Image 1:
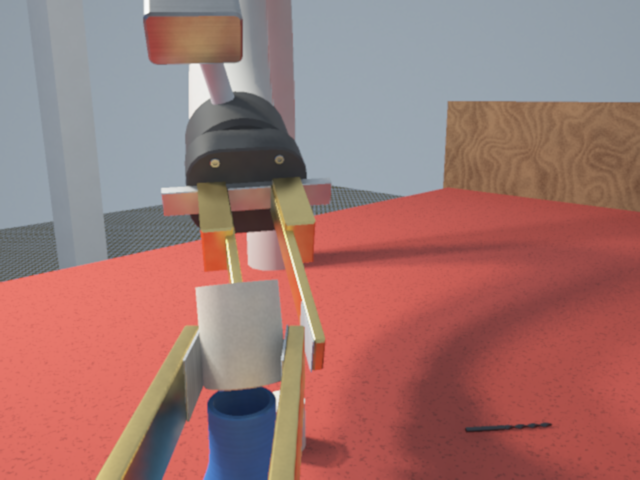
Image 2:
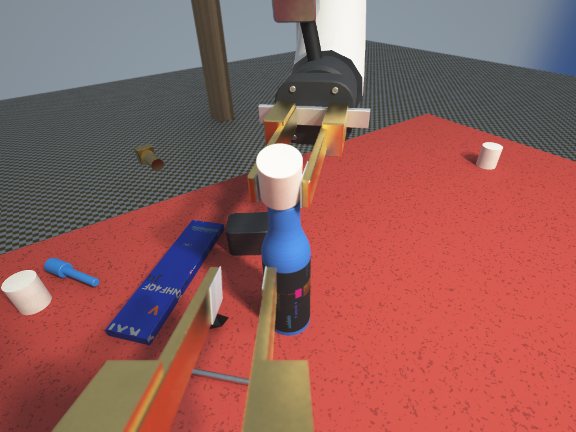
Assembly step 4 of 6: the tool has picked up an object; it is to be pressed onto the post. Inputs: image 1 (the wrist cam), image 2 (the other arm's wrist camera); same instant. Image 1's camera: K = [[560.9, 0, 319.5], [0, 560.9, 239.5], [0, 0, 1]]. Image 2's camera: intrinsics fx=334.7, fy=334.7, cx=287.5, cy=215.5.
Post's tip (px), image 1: (241, 400)
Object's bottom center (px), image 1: (246, 382)
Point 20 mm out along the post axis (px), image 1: (239, 335)
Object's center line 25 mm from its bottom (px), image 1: (238, 293)
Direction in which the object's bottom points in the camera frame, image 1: [0.10, 0.99, -0.09]
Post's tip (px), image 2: (283, 201)
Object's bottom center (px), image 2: (280, 193)
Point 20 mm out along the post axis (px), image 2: (282, 170)
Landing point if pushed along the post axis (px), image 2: (281, 201)
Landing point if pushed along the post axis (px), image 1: (246, 399)

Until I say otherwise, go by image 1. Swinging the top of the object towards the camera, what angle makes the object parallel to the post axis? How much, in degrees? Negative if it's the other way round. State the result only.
20

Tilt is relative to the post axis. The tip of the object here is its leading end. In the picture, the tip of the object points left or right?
right
